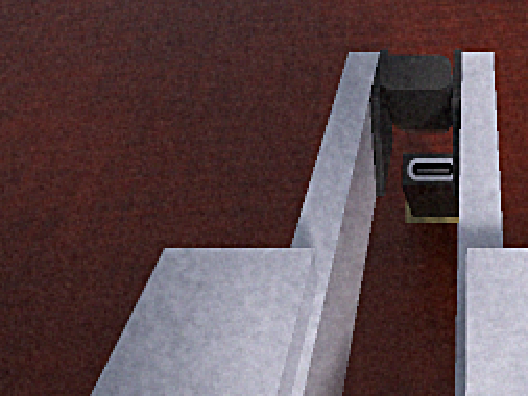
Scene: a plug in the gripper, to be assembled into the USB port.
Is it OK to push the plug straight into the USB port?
Yes. It's lined up and straight, so guide it straight in.
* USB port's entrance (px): (433, 169)
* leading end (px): (425, 127)
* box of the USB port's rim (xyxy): [412, 162, 454, 176]
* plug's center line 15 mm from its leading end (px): (420, 101)
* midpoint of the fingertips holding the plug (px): (422, 96)
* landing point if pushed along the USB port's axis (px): (433, 169)
